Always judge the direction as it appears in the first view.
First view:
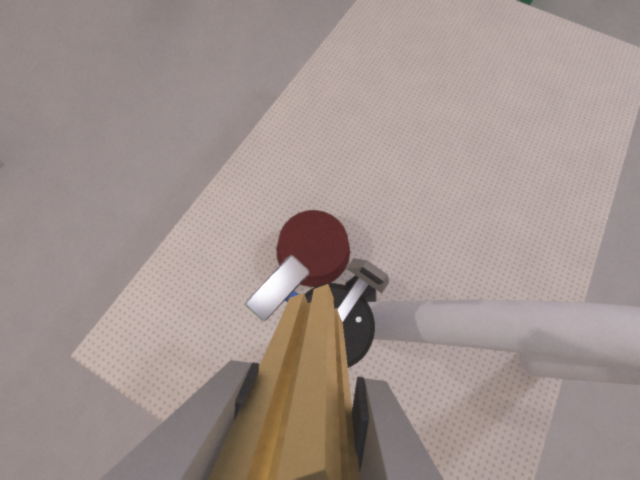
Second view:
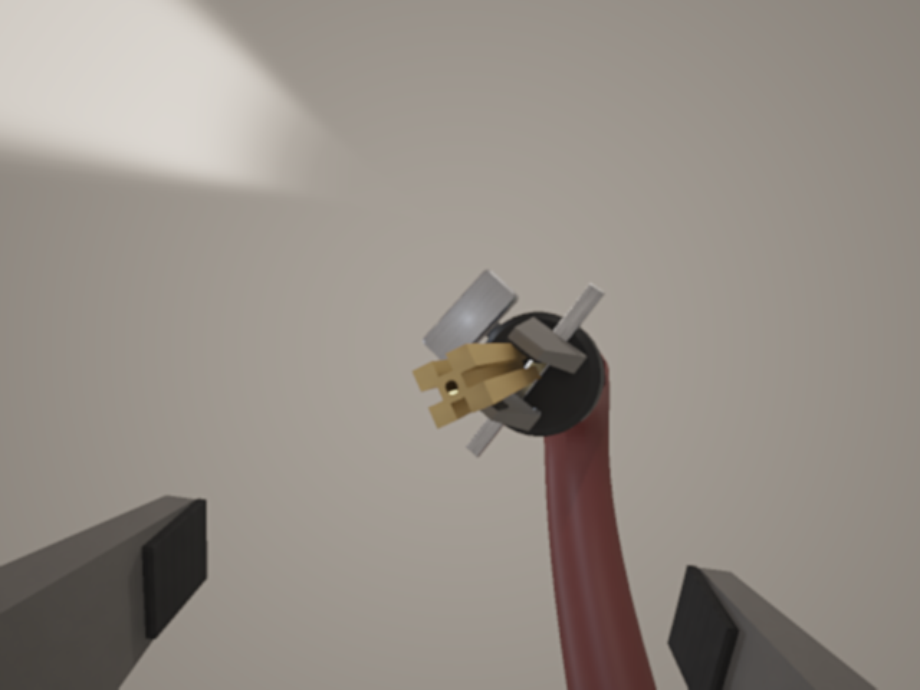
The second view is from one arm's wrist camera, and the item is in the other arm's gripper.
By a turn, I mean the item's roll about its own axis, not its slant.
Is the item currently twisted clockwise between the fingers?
no

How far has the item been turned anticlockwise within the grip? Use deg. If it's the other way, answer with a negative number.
27.3
